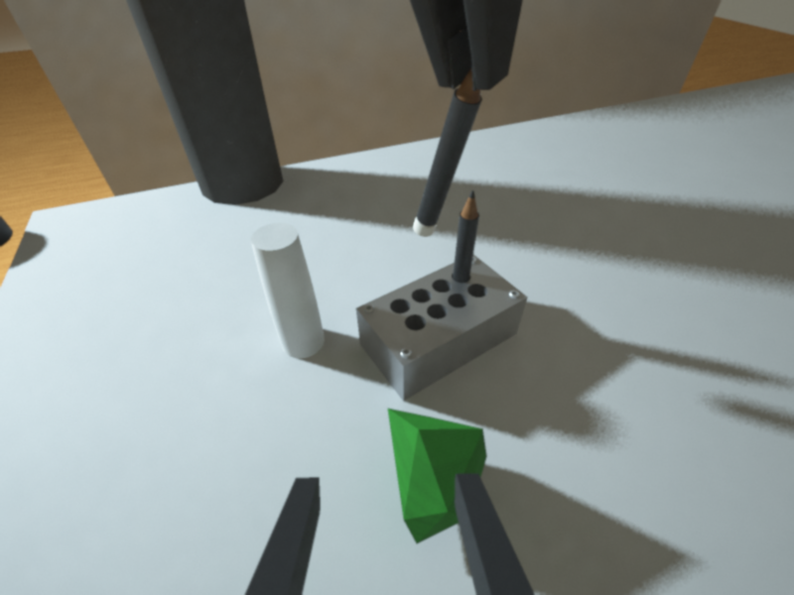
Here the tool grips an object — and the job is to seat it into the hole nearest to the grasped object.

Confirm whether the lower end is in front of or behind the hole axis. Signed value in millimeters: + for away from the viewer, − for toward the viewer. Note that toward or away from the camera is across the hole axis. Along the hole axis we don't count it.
0.5
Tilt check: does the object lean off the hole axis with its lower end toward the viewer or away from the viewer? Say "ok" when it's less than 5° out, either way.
away
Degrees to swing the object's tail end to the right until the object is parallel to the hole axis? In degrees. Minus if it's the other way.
-11
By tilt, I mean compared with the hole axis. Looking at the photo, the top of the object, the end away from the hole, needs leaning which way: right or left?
left
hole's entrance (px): [421, 295]
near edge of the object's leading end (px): [422, 236]
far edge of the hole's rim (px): [421, 288]
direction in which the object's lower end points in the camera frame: [-0.17, 0.54, 0.83]
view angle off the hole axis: 45°
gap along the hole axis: 46.0 mm
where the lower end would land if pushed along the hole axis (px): [420, 295]
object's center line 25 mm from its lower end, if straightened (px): [425, 185]
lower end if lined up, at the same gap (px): [424, 230]
